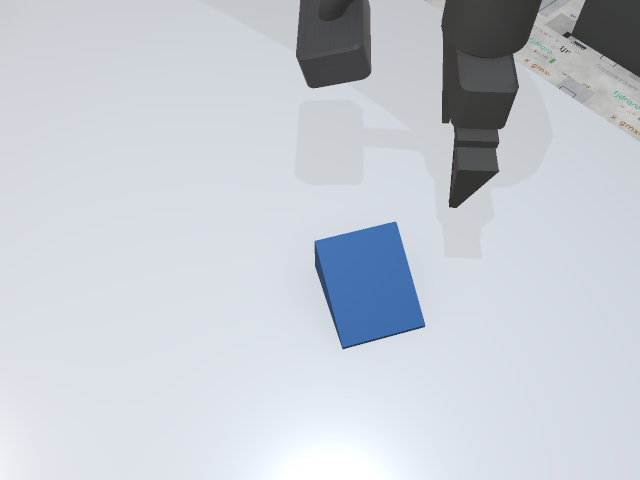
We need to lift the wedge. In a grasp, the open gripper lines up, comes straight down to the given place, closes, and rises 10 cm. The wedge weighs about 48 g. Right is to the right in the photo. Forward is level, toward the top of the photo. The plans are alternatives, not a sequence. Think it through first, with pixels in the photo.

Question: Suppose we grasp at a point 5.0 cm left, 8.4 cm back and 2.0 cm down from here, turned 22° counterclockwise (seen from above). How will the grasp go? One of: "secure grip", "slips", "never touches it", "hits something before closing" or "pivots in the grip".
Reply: Open fingertips: [356, 247] and [397, 337]
Their height above the table: 1.7 cm
Way in: a finger hits the wedge at [359, 232].
Answer: hits something before closing

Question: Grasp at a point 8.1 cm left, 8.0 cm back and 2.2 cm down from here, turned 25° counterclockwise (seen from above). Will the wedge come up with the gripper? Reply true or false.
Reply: Open fingertips: [304, 243] and [344, 330]
Their height above the table: 1.5 cm
Way in: clear.
The fingers overlap it by 1.1 cm from their tips.
They only catch its edge, so the first finger pushes it aside.
Answer: false
